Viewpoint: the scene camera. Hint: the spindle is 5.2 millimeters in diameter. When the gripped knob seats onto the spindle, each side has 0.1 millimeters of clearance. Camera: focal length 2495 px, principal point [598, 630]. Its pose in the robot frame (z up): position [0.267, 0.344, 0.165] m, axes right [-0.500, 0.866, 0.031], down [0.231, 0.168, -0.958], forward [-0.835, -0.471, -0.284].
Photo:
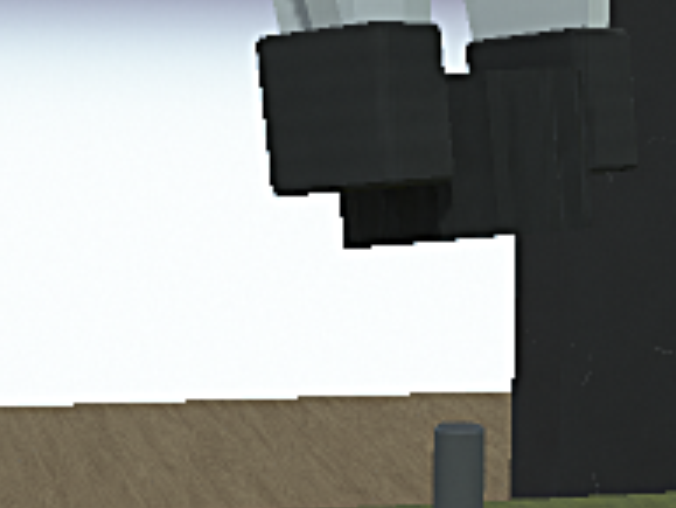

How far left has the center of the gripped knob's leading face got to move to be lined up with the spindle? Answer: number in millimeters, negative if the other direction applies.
0.7
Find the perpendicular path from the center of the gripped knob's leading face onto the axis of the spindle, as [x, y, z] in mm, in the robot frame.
[-1.5, -1.8, 0.0]
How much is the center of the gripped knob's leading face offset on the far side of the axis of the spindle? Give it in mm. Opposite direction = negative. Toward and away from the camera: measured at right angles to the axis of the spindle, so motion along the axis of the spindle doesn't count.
-2.2
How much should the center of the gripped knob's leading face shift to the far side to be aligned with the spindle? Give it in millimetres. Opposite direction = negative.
2.2
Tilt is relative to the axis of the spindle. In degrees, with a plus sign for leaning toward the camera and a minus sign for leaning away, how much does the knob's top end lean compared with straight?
-7°
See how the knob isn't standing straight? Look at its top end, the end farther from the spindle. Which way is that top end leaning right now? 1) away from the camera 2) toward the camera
1
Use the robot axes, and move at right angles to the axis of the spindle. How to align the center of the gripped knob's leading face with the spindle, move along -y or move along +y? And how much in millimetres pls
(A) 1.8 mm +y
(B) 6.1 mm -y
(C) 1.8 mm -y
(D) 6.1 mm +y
C
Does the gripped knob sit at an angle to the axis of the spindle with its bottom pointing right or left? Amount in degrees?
right, 6 deg
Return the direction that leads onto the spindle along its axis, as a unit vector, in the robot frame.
[0.00, 0.00, -1.00]
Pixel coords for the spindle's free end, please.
[459, 426]
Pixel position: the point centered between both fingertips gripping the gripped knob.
[466, 182]
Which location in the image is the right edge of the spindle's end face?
[485, 426]
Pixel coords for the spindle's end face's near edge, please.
[459, 431]
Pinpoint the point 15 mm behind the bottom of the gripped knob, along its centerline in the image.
[454, 82]
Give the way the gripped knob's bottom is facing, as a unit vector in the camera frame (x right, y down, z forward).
[0.09, 0.98, 0.17]
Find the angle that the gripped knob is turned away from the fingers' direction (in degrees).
0 deg
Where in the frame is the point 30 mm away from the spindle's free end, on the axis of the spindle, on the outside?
[464, 125]
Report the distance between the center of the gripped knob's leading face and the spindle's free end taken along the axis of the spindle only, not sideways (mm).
19.3 mm
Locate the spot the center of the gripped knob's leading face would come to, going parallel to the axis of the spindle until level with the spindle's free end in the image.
[466, 430]
